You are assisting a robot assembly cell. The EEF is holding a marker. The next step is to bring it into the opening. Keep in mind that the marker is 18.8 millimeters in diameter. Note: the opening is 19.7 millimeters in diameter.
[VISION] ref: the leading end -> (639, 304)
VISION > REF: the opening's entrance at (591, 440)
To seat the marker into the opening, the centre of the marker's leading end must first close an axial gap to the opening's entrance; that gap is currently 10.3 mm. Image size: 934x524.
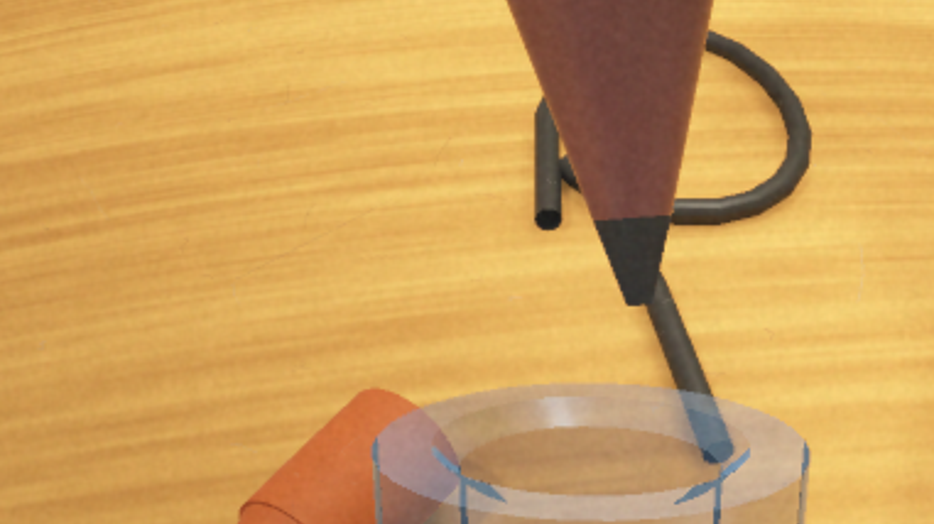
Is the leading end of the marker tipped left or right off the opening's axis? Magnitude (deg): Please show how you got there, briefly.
Leading end at (639, 304)
20 mm back along its center line: (615, 31)
If it were straight, that would be at (644, 27)
The difference has a component of 28.8 px left
At about 14.45 px/mm, that's 28.8 / 14.45 = 2.0 mm
Its rear end leans asin(2.0 / 20) = 6° that way, so its leading end points right
So: Right, 6°

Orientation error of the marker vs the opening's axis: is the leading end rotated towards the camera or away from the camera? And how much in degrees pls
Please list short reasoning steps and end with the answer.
If it were straight, the marker would be seen about 78° from end-on
It's seen about 86° from end-on
Its rear end leans 86 - 78 = 8° away from the camera, so its leading end points towards the camera
So: Towards, 8°

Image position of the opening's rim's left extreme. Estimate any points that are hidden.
(459, 438)

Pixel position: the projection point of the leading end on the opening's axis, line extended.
(592, 304)

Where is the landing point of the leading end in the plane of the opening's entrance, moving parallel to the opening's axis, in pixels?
(636, 439)
